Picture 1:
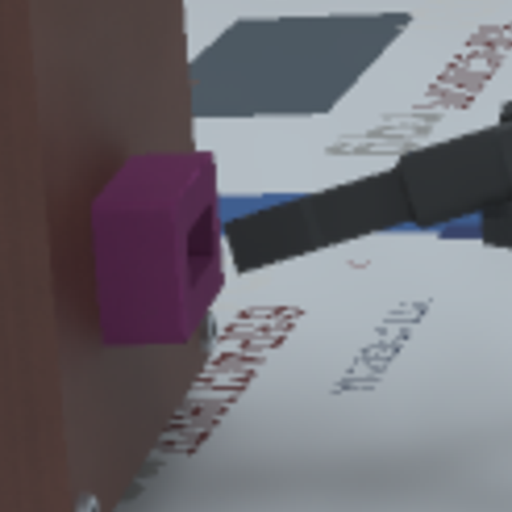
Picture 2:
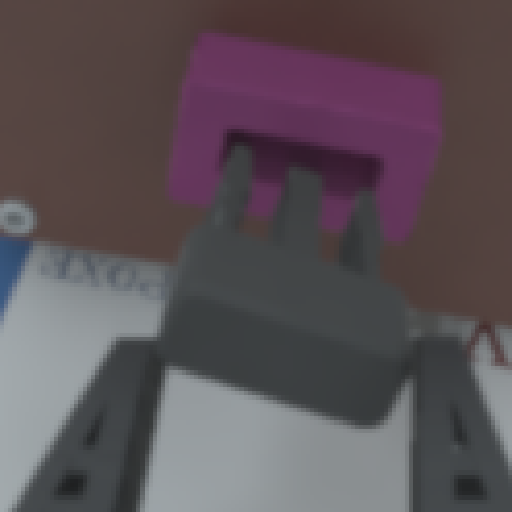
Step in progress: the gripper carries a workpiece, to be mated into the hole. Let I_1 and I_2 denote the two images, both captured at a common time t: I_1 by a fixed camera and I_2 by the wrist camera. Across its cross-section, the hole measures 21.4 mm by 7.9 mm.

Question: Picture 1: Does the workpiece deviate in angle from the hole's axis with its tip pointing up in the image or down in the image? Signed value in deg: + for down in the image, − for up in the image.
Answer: +14.6

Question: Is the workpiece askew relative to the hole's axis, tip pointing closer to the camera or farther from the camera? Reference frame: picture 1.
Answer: farther

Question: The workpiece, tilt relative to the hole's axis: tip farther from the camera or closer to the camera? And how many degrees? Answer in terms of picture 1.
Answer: 3.6° farther

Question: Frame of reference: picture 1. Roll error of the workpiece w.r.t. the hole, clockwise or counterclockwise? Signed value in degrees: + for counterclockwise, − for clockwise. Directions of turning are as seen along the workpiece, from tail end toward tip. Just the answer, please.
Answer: -9.3

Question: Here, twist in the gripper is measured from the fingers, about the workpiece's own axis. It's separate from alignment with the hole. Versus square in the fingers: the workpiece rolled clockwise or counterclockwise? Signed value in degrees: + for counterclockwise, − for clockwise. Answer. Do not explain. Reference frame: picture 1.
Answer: -23.4
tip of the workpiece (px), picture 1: (244, 243)
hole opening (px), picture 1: (200, 245)
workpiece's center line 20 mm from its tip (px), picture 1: (379, 201)
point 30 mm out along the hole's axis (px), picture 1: (414, 237)
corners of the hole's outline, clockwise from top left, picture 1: (211, 200), (215, 255), (190, 291), (185, 235)
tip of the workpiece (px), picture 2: (296, 194)
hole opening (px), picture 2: (300, 165)
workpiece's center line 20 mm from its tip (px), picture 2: (290, 267)
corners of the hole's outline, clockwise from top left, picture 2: (224, 126), (387, 157), (373, 204), (216, 174)
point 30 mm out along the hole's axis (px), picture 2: (279, 328)
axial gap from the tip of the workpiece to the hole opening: 0.0061 m
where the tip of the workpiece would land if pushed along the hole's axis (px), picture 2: (300, 165)
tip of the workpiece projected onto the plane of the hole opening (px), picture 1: (200, 245)
